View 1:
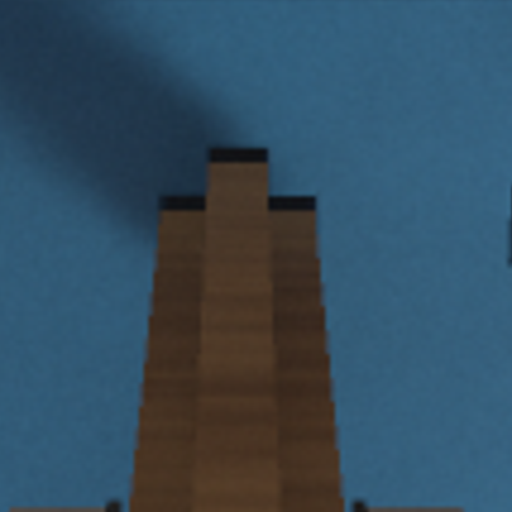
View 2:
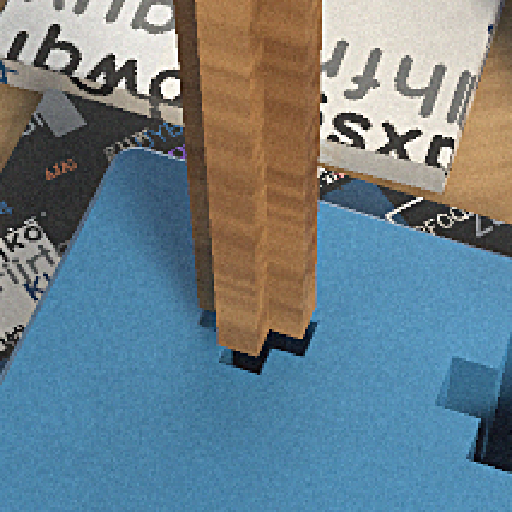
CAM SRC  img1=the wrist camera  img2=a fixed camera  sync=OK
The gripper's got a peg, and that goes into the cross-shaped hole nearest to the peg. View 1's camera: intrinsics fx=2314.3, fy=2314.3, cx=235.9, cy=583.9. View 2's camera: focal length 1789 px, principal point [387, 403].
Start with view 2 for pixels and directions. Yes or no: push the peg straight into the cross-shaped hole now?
Yes. It's lined up and straight, so guide it straight in.
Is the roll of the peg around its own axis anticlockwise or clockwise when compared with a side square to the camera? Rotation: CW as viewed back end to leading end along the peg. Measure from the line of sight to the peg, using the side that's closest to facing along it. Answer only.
clockwise
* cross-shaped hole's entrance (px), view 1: [237, 224]
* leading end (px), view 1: [237, 238]
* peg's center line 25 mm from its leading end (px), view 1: [237, 326]
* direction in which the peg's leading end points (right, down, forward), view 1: [0.00, -0.44, 0.90]
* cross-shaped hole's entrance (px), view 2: [258, 322]
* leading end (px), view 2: [257, 306]
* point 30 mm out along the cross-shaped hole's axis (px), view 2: [254, 188]
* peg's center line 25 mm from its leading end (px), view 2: [253, 194]
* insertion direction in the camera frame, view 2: [-0.05, 0.50, 0.87]
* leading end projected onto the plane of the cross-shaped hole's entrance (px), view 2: [257, 323]
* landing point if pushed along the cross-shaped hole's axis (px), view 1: [237, 225]
